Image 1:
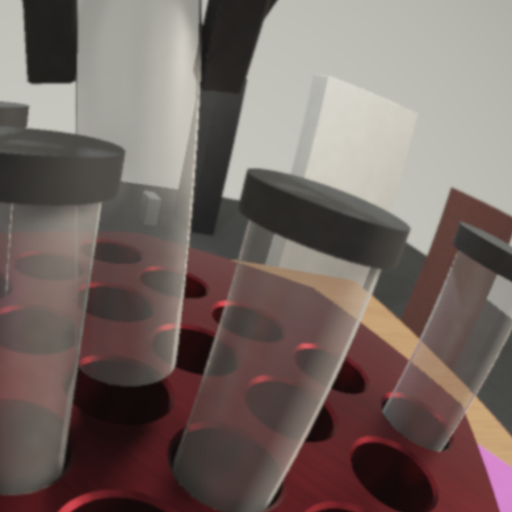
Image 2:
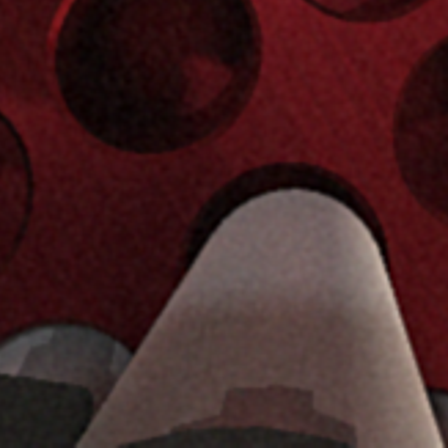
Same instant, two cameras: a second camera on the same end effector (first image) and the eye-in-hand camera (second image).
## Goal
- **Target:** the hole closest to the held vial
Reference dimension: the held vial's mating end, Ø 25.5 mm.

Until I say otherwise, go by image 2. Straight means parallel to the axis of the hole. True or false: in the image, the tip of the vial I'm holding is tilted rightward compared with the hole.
True
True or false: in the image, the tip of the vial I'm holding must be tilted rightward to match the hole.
False
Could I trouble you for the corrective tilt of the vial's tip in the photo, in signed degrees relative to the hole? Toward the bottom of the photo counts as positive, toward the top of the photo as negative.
-3°
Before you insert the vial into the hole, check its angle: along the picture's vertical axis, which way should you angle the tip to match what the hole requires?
Up
